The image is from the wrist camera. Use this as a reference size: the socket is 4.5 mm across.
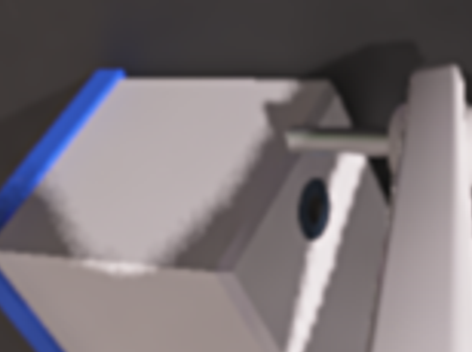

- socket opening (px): [314, 209]
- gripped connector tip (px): [290, 139]
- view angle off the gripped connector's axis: 60°
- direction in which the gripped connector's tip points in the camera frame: [-0.92, -0.02, 0.40]
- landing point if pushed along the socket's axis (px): [283, 139]

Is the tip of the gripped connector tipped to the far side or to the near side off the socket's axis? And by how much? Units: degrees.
near side, 3°

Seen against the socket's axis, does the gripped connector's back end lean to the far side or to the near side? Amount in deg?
far side, 3°

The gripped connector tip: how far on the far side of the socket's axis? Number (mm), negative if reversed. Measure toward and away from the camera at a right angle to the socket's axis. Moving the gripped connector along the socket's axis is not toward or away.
-9.7

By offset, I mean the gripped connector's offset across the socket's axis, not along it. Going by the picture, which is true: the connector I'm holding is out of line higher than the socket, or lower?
higher

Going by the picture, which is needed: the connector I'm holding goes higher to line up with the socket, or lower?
lower

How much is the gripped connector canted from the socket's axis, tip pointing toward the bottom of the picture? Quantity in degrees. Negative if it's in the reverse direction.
0
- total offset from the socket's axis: 14.0 mm
